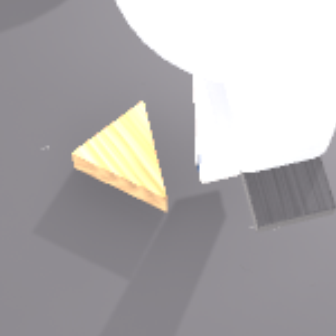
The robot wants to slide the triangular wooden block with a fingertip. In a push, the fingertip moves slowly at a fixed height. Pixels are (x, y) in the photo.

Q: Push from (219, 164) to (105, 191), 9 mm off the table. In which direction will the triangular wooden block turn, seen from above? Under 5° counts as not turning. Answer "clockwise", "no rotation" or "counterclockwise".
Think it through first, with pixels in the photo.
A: In the photo, it goes mostly left.
The center of mass is at (127, 157).
The push's line passes below the center of mass.
Pushing left, below the center of mass, turns it clockwise.
Answer: clockwise
